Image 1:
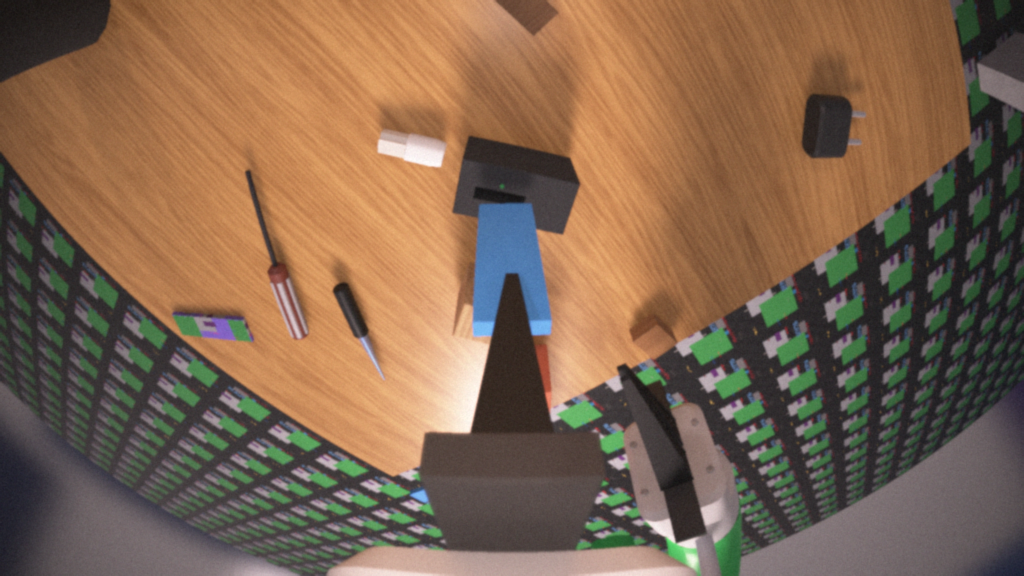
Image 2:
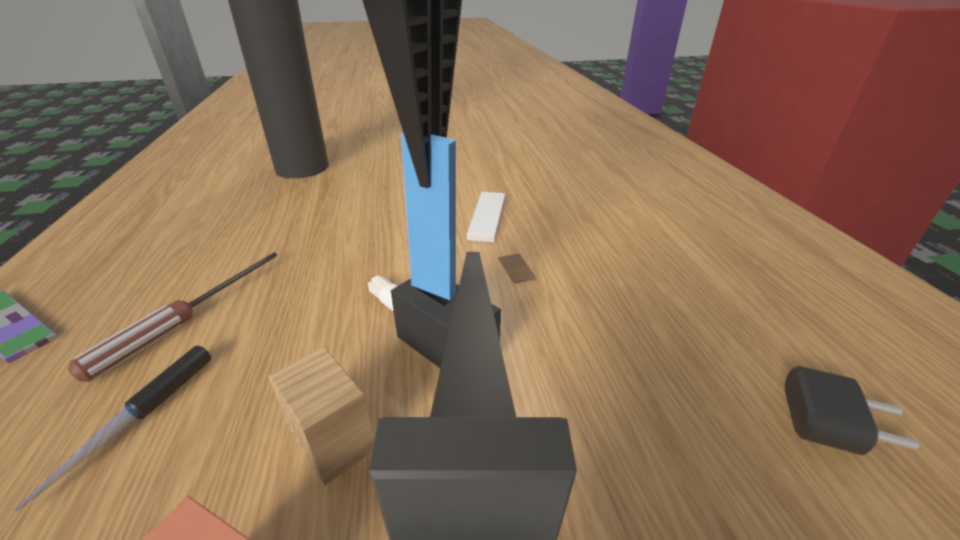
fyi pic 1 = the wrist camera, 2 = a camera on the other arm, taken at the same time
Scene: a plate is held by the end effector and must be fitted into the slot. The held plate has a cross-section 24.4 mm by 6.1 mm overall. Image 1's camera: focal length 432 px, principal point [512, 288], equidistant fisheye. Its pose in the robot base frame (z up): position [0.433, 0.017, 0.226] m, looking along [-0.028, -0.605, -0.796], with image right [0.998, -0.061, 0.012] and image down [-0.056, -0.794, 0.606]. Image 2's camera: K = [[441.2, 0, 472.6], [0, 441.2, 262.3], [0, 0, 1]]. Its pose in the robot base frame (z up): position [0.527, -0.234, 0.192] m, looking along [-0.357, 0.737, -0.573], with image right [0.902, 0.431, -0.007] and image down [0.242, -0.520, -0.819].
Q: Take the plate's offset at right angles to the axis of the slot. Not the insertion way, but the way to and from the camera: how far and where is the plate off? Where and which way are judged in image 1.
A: 3 mm too far from the camera

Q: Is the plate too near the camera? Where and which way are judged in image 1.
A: No

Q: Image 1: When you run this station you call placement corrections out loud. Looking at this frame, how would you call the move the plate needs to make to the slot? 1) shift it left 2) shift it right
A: 1

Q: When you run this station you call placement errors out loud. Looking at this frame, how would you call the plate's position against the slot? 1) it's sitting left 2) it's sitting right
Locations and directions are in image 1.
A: 2

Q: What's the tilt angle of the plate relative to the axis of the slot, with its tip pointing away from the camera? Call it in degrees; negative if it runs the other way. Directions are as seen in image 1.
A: +1.1

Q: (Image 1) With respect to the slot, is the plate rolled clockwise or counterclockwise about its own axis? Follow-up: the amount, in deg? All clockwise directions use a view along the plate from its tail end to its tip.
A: counterclockwise, 13.2 deg
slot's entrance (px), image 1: [499, 197]
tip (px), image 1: [505, 209]
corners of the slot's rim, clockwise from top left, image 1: [475, 186], [526, 196], [522, 208], [472, 198]
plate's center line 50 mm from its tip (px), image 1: [508, 267]
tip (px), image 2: [433, 289]
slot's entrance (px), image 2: [433, 293]
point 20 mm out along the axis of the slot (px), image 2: [430, 264]
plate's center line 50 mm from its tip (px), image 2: [430, 207]
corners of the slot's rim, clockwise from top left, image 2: [413, 287], [422, 282], [453, 300], [444, 306]
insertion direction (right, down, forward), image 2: [0.01, 0.82, 0.57]
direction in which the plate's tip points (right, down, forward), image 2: [-0.02, 0.82, 0.57]
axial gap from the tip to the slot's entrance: 6 mm
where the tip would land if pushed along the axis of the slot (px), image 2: [434, 298]
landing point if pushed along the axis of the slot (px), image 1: [505, 203]

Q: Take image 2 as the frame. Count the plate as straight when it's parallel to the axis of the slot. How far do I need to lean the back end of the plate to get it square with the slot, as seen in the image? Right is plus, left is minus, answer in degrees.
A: -1.8°
